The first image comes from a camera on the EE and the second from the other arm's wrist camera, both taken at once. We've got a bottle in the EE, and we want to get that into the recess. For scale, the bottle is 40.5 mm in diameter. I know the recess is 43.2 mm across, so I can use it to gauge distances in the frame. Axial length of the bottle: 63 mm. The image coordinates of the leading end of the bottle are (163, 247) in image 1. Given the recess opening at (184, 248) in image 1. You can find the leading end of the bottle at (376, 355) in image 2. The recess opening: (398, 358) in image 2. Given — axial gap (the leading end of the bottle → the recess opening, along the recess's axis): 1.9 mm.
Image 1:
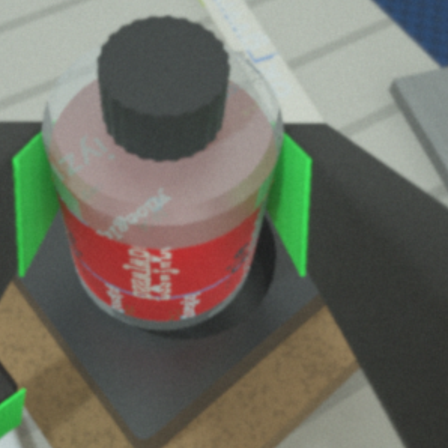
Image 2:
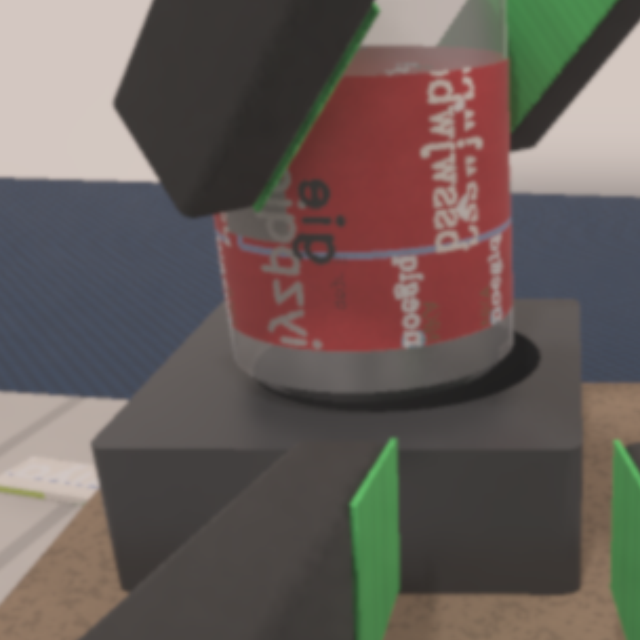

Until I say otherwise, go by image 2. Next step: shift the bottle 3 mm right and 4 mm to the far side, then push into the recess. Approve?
Yes. It's already straight, so go ahead.
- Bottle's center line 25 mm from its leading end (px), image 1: (163, 191)
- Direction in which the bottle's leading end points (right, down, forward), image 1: [-0.03, 0.55, 0.83]
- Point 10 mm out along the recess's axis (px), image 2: (394, 293)
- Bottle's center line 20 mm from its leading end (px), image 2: (365, 219)
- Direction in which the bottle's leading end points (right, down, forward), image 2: [0.01, 0.89, 0.45]
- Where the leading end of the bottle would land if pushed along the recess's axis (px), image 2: (377, 367)
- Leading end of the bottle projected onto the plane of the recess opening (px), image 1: (163, 250)
